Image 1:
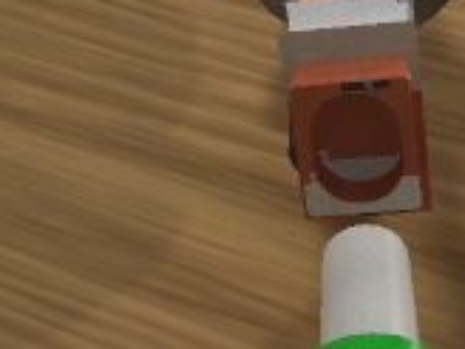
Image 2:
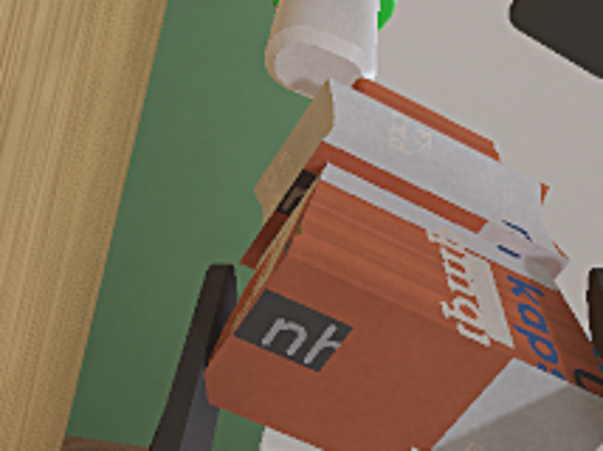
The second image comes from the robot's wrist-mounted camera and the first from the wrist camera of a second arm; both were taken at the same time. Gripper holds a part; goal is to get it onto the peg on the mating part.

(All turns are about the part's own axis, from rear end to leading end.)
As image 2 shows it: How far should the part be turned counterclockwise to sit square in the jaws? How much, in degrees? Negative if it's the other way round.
32
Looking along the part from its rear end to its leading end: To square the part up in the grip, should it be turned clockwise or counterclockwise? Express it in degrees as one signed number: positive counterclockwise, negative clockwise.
32
